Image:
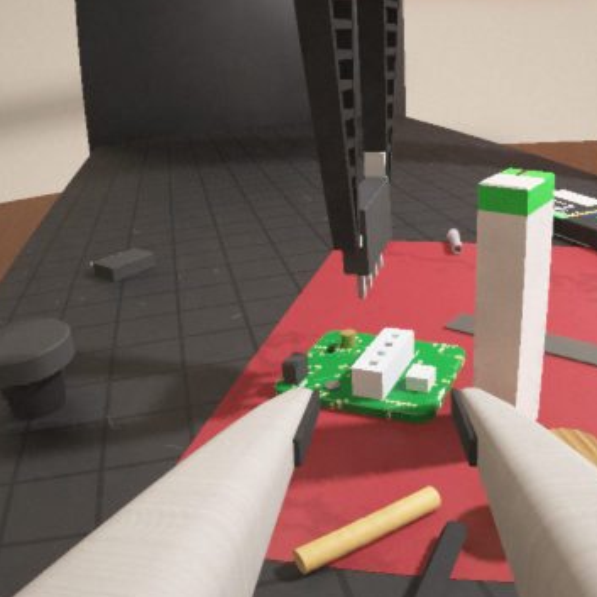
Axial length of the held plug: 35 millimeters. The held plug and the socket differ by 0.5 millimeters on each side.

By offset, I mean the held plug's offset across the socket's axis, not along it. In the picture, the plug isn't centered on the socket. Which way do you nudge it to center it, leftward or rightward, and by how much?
Rightward, 3.9 mm
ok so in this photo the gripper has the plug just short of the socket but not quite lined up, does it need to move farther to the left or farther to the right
farther to the right
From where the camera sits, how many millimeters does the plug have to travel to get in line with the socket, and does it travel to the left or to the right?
3.9 mm, to the right
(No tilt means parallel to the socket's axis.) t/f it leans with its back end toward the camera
true
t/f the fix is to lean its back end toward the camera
false
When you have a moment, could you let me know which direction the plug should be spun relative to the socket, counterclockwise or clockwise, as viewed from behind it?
Clockwise
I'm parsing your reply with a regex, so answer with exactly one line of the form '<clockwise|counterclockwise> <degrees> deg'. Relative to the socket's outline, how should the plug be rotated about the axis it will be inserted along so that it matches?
clockwise 6 deg
